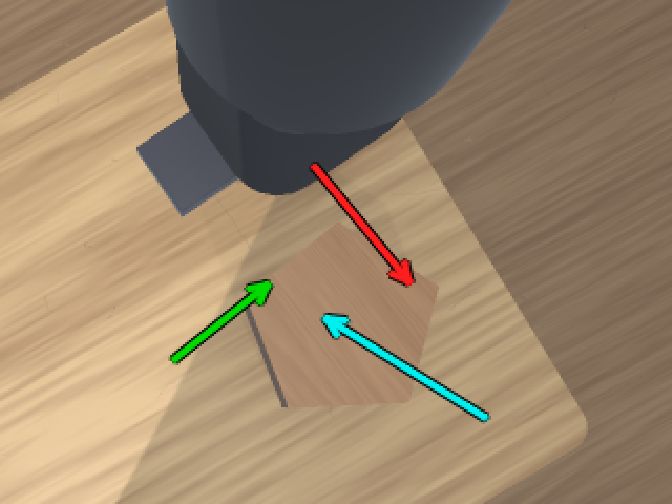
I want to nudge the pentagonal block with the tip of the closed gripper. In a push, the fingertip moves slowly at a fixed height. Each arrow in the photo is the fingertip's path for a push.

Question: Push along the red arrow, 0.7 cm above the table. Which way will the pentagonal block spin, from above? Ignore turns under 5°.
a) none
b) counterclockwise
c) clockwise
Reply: c
